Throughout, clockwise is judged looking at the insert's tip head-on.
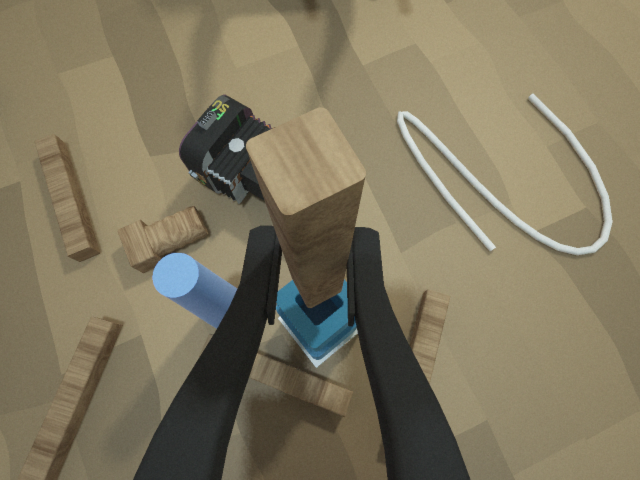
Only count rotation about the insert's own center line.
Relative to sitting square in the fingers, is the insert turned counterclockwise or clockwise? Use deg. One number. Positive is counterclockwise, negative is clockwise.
-29
